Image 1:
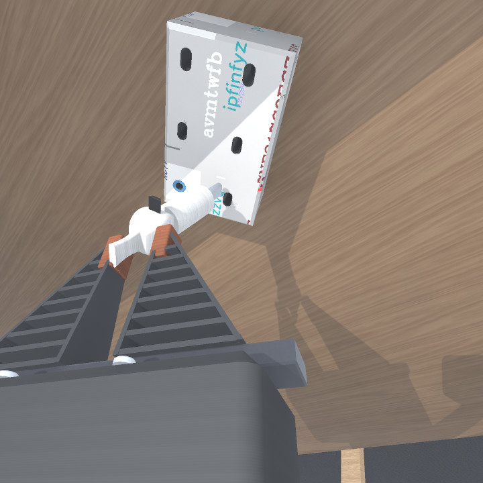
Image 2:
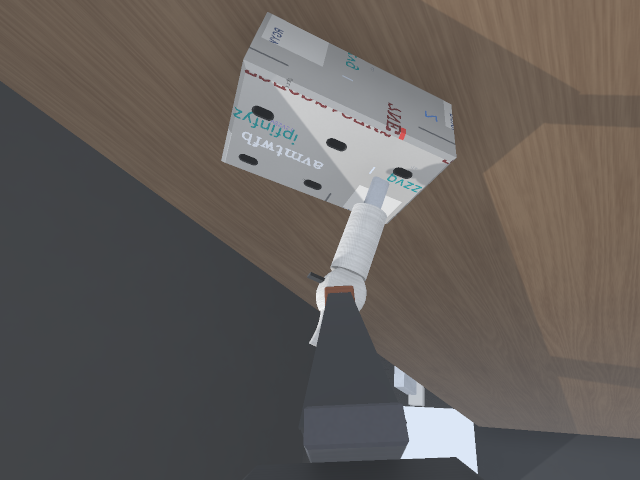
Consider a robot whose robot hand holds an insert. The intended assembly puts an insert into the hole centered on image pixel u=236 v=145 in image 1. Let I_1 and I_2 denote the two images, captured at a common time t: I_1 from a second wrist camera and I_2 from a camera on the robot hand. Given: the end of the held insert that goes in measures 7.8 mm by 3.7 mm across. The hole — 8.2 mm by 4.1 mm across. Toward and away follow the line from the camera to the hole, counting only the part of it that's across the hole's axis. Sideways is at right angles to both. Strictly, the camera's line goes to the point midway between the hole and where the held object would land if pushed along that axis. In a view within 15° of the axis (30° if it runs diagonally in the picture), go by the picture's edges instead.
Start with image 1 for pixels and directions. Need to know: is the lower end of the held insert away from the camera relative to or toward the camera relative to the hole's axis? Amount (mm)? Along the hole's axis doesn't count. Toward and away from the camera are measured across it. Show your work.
Image 1: tip at (218,189), hole at (236,145)
Image 2: tip at (381,180), hole at (336,144)
Let g be the gap along the axis, d the offset away from image 1's camera, and s the offset to the right in image 1
s ≈ 2.5 mm
In image 1 it looks 23.8 mm out along the axis: 0.45 g + 0.89 d - 0.01 s = 23.8
In image 2 it looks 11.5 mm out along the axis: 0.66 g + 0.41 d - 0.63 s = 11.5
Solving: g = 4.6 mm, d = 24.4 mm
Final answer: Away, 24.4 mm
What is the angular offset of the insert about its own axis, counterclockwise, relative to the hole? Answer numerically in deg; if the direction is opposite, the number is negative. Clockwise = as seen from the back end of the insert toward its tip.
4
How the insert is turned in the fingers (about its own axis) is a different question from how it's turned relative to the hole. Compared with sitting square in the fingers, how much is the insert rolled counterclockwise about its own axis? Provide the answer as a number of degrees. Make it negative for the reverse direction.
-27
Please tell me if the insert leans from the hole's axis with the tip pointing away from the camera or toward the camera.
Away
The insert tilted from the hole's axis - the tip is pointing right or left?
Right
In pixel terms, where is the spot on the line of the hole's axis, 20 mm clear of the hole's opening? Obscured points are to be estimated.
(226,164)
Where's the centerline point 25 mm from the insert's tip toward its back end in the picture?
(191,206)
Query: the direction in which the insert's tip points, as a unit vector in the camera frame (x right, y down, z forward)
[0.45, -0.44, 0.77]
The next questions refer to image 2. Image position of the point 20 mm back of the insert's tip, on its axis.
(367,220)
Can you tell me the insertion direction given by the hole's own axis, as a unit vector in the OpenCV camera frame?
[0.15, -0.82, 0.55]
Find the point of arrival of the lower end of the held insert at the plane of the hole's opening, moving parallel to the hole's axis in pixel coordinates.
(381,173)
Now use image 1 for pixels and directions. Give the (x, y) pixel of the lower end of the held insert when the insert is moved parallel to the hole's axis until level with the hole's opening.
(221,185)
